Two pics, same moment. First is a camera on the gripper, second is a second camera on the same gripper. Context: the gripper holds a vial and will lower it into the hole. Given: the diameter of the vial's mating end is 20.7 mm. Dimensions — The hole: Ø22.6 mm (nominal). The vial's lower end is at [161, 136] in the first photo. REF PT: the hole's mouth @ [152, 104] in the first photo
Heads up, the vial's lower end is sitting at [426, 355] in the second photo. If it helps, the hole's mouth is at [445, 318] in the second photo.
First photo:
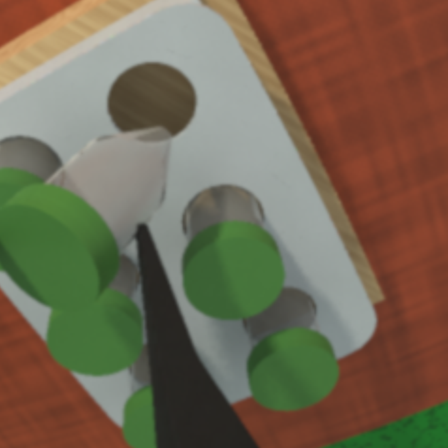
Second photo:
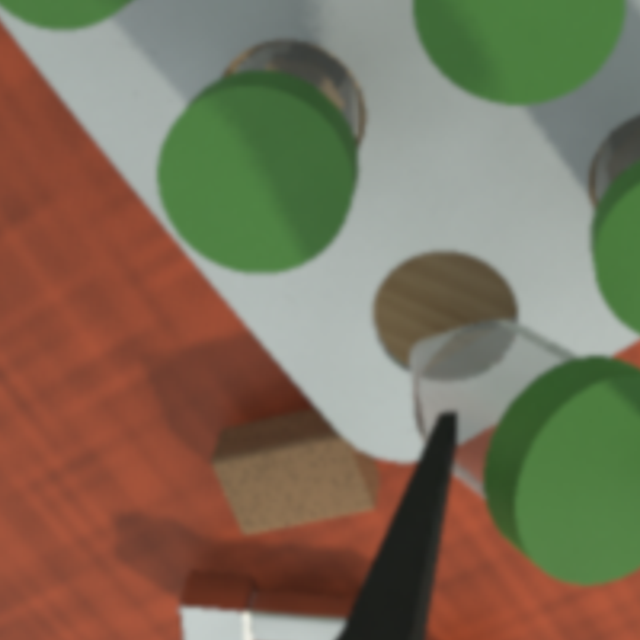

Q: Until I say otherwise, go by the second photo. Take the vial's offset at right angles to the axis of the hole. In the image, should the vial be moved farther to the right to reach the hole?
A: Yes

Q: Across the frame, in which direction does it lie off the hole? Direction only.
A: left

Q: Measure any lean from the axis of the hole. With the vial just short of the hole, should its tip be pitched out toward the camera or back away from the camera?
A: Out toward the camera

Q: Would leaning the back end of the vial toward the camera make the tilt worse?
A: Yes

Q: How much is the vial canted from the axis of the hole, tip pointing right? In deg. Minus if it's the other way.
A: -27

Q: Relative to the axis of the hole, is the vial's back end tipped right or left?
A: right
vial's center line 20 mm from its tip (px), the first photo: [118, 181]
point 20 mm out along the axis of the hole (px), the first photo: [153, 139]
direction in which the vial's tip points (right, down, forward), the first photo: [0.55, -0.49, 0.68]
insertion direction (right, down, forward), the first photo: [0.09, -0.44, 0.89]
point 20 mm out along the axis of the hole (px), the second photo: [440, 383]
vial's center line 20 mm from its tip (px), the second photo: [492, 401]
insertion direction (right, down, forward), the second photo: [-0.06, -0.44, 0.90]
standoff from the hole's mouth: 14.9 mm
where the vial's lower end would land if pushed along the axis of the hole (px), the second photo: [431, 308]
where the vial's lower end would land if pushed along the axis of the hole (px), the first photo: [160, 111]
